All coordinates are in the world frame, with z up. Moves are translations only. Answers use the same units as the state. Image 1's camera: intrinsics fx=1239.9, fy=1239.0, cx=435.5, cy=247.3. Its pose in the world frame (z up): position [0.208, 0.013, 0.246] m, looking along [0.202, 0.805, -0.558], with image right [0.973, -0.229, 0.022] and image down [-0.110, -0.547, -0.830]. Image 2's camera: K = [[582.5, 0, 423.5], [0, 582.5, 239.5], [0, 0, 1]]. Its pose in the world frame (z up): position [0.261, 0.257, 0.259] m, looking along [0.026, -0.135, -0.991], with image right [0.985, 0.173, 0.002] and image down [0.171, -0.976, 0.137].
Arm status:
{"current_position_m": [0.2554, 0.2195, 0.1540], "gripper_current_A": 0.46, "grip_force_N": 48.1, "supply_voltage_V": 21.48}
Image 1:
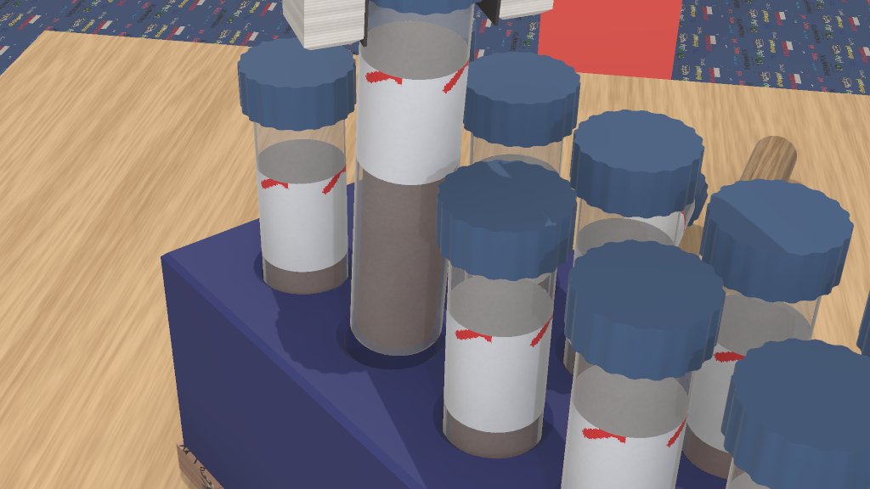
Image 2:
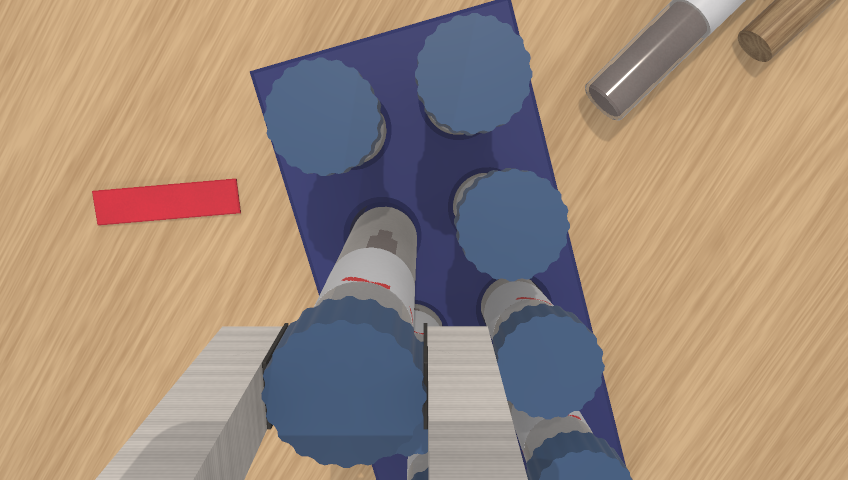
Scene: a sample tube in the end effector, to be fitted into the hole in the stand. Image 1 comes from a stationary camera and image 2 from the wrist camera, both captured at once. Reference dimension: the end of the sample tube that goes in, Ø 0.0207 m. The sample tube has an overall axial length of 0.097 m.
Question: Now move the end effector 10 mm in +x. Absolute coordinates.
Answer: [0.2654, 0.2195, 0.1540]
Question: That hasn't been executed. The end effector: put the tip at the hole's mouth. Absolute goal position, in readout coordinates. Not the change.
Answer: [0.2545, 0.2197, 0.1517]
